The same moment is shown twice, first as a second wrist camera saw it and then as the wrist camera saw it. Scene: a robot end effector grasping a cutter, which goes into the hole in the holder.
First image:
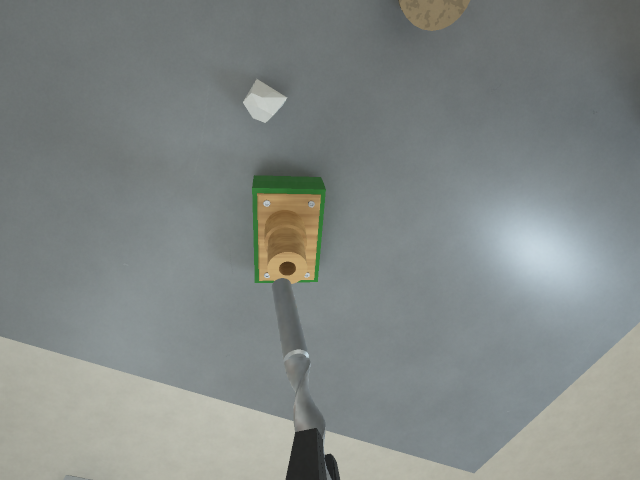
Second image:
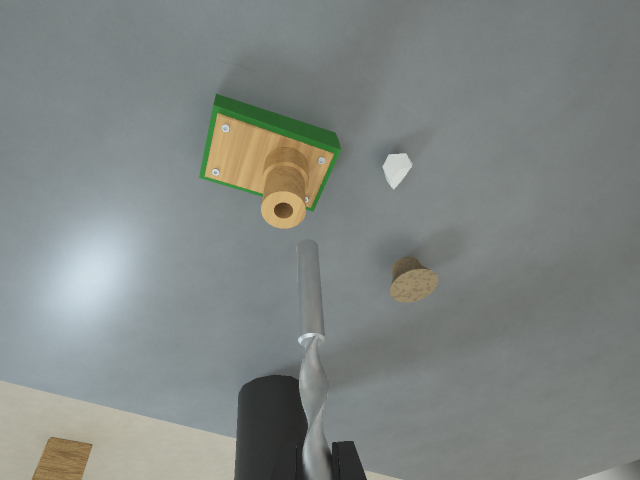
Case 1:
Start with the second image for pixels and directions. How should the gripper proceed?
Tilt the cutter's rear end 6° towards the camera, pivoting on its leading end. Shift the cutter 10.4 mm left and 0.7 mm away from the camera. Then slide it straight in.

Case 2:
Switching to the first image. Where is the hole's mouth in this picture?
[287, 268]

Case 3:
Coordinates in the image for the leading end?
[281, 285]

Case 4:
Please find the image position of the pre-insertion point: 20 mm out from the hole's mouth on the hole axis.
[289, 293]

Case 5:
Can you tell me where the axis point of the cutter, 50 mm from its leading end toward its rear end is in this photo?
[300, 378]

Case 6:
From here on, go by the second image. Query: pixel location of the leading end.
[307, 245]

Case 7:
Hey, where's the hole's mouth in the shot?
[283, 210]

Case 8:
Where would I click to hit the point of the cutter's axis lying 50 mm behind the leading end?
[312, 363]

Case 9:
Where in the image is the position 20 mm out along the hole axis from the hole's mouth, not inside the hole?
[281, 237]

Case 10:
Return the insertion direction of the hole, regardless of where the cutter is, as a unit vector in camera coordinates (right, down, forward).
[-0.05, -0.62, 0.78]

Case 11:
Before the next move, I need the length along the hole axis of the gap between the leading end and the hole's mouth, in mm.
25.6 mm

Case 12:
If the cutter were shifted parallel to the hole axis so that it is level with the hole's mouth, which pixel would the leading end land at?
[306, 209]

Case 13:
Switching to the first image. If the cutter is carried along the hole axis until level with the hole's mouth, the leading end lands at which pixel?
[280, 252]
